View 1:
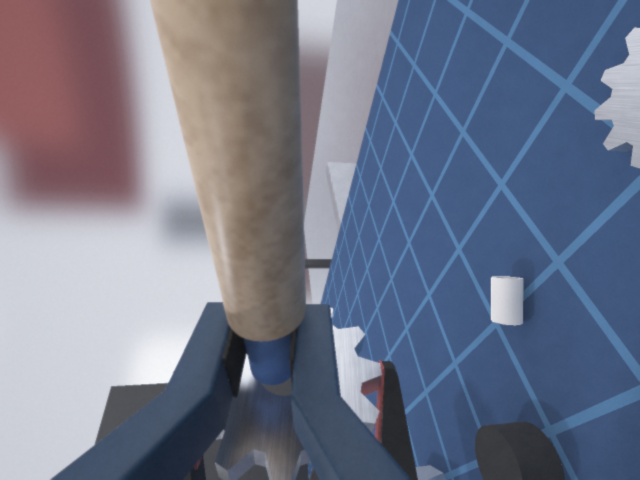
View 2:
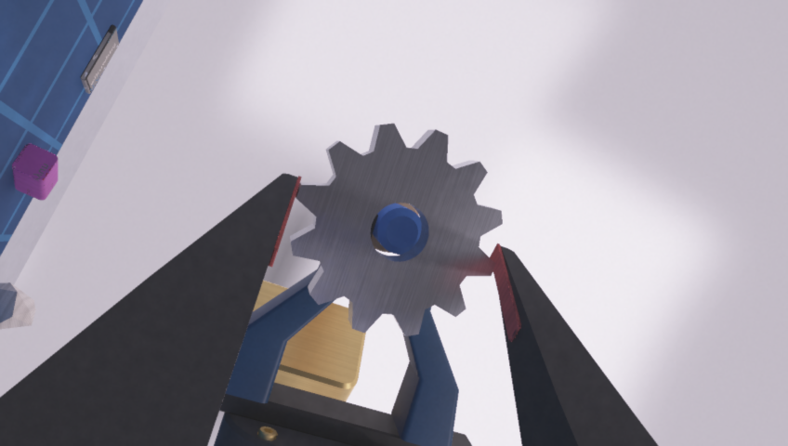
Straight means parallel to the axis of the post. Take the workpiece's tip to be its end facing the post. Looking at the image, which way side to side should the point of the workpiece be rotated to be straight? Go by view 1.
Left
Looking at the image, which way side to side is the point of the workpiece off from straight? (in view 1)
Right
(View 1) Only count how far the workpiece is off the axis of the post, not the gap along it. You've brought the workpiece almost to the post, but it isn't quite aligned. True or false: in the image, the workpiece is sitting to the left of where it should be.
False
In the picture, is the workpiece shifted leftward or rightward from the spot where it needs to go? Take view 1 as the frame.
It's shifted rightward.
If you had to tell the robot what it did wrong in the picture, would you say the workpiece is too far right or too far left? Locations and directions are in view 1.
I'd say it's too far right.
